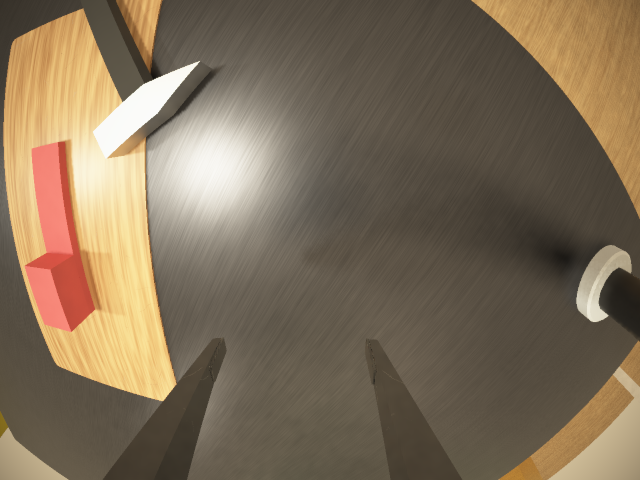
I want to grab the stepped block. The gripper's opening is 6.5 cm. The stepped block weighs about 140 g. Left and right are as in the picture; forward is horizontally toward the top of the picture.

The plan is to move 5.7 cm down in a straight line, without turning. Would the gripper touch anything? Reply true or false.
false
